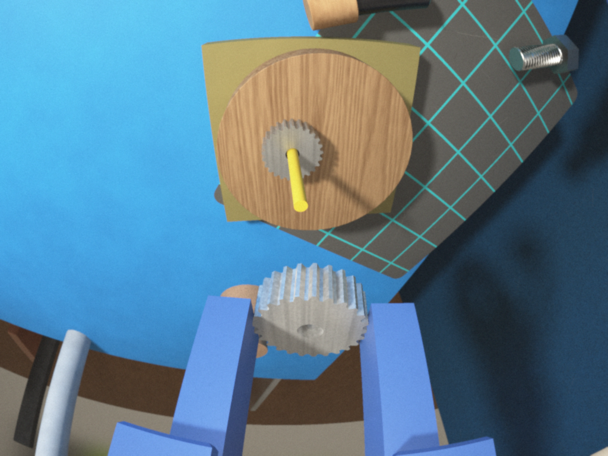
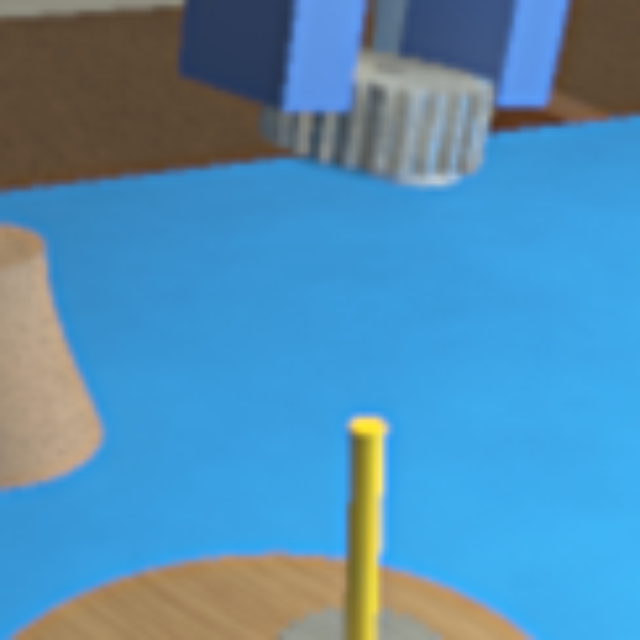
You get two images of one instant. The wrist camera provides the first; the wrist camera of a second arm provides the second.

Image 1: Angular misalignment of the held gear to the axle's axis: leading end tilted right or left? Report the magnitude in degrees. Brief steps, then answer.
Leading end at (311, 300)
10 mm back along its center line: (310, 325)
If it were straight, that would be at (315, 326)
The difference has a component of 4.7 px left
At about 3.25 px/mm, that's 4.7 / 3.25 = 1.4 mm
Its tail end leans asin(1.4 / 10) = 8° that way, so its leading end points right
Answer: Right, 8°
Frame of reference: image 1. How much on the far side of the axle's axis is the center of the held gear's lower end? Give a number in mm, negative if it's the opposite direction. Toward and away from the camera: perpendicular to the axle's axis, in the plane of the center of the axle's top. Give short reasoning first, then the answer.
Image 1: leading end at (311, 300), axle at (300, 206)
Image 2: leading end at (369, 147), axle at (367, 425)
Let g be the gap along the axis, d the offset away from image 1's camera, and s the offset to the right in image 1
s ≈ -1.4 mm
In image 1 it looks 30.8 mm out along the axis: 0.6 g + 0.8 d + 0.01 s = 30.8
In image 2 it looks 43.6 mm out along the axis: 0.89 g + 0.27 d - 0.37 s = 43.6
Solving: g = 47.5 mm, d = 2.9 mm
Answer: +2.9
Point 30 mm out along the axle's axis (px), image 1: (308, 256)
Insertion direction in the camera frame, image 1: [-0.10, -0.65, 0.75]
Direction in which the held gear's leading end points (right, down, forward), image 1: [0.05, -0.63, 0.77]
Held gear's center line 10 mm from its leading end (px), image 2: (379, 81)
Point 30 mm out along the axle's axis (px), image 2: (373, 260)
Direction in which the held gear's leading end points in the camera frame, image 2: [-0.15, 0.87, 0.46]
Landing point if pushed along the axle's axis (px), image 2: (360, 418)
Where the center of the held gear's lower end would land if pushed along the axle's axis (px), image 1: (298, 211)
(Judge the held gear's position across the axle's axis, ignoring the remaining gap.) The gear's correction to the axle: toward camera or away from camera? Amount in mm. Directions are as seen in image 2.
Toward camera, 2.6 mm.
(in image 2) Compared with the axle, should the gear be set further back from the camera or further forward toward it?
Further forward
